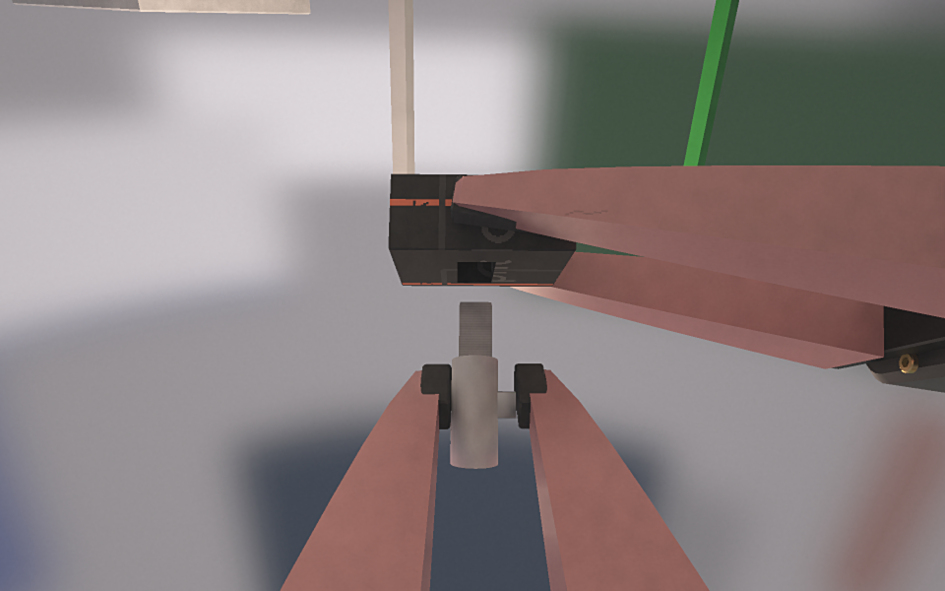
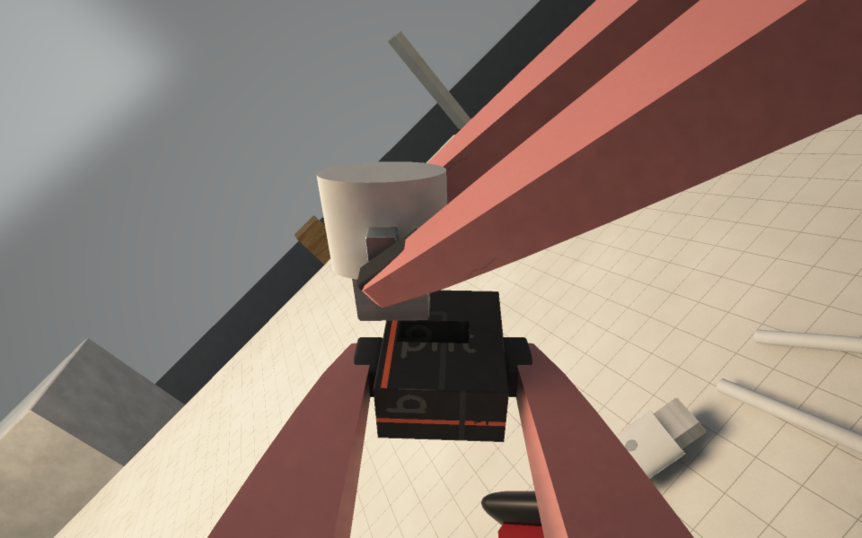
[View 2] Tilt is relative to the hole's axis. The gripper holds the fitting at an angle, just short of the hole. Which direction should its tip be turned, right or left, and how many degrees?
Left, 2 degrees
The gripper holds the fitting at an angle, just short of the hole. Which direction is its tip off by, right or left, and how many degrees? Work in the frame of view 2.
Right, 2 degrees
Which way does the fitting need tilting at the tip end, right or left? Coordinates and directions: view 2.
Left
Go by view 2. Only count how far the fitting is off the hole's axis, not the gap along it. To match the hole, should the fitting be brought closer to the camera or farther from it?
Closer
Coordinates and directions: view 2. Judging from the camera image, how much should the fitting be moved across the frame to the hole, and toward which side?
9 mm toward the right
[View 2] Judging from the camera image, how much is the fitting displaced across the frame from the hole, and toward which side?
9 mm toward the left
